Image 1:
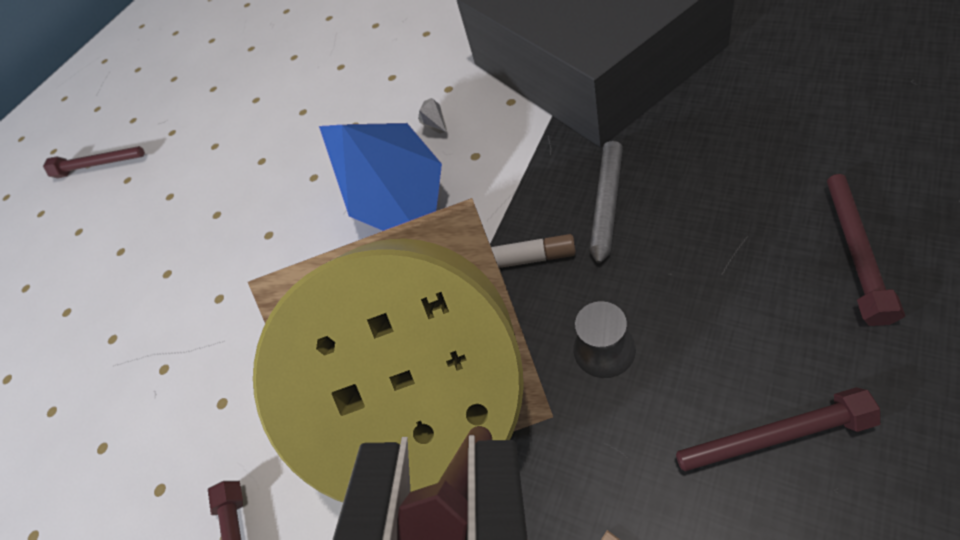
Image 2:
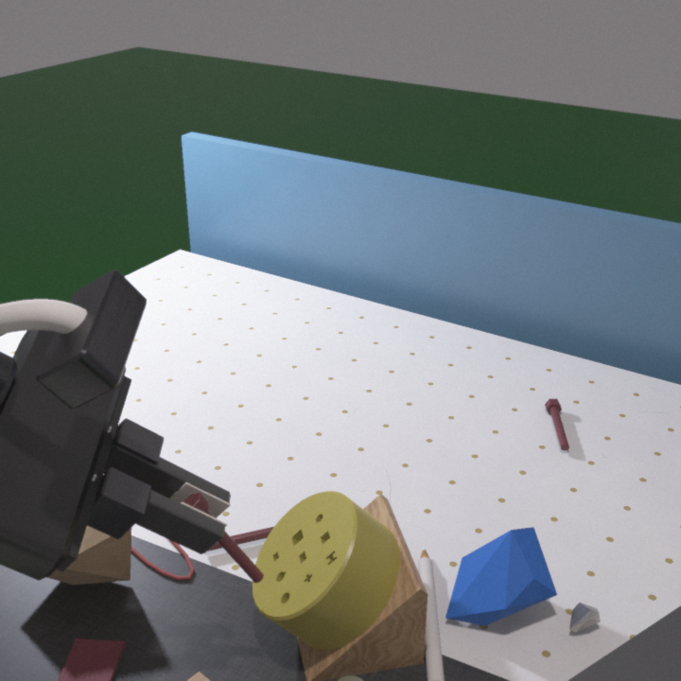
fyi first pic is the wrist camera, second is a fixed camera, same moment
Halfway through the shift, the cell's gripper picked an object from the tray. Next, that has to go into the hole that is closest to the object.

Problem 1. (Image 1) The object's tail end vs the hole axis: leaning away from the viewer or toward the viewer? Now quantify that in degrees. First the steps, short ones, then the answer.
Leading end at x=480, y=437
50 mm back along its center line: x=448, y=498
If it were straight, that would be at x=482, y=536
The difference has a component of 36.1 px toward the viewer
At about 4.55 px/mm, that's 36.1 / 4.55 = 7.9 mm
Its tail end leans asin(7.9 / 50) = 9° that way, so its leading end points away from the viewer
Answer: 9° toward

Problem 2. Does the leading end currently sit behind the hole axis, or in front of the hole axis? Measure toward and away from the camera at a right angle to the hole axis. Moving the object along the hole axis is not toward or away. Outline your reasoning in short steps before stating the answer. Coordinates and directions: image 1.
Image 1: leading end at x=480, y=437, hole at x=477, y=414
Image 2: leading end at x=259, y=579, hole at x=285, y=598
Let g be the gap along the axis, d the offset away from image 1's camera, and s the offset to the right in image 1
s ≈ 0.8 mm
In image 1 it looks 6.5 mm out along the axis: 0.36 g + 0.93 d - 0.01 s = 6.5
In image 2 it looks 18.8 mm out along the axis: 0.82 g + 0.43 d - 0.38 s = 18.8
Solving: g = 24.6 mm, d = -2.5 mm
Answer: in front

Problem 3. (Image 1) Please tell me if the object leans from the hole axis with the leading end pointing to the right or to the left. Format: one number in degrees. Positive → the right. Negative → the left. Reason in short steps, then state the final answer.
Leading end at x=480, y=437
50 mm back along its center line: x=448, y=498
If it were straight, that would be at x=482, y=536
The difference has a component of 33.3 px to the left
At about 4.84 px/mm, that's 33.3 / 4.84 = 6.9 mm
Its tail end leans asin(6.9 / 50) = 8° that way, so its leading end points to the right
Answer: 8

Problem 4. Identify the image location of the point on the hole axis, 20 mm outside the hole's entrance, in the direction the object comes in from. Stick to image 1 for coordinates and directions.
x=477, y=439

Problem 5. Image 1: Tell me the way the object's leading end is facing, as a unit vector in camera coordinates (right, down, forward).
[0.13, 0.03, 0.99]

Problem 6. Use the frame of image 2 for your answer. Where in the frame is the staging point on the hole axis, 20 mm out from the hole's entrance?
x=262, y=582

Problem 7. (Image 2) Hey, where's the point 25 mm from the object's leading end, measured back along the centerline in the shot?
x=235, y=552

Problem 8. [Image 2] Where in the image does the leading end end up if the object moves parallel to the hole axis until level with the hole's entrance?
x=288, y=597

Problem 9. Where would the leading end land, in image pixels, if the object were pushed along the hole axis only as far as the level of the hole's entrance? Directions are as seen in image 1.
x=479, y=407

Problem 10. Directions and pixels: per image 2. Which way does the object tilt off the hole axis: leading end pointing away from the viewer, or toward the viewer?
away

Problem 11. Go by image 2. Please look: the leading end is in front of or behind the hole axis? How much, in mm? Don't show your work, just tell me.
2.4 mm in front

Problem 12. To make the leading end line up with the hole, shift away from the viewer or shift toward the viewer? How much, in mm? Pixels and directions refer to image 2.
2.4 mm away
